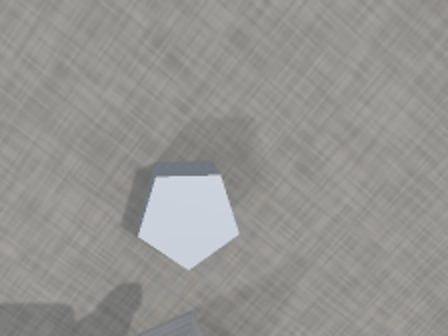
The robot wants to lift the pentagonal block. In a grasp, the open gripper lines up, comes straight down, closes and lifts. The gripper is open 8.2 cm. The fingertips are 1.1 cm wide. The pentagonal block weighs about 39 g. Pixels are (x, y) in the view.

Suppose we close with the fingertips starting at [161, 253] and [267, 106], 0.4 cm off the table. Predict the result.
It's held firmly, and lifts cleanly.
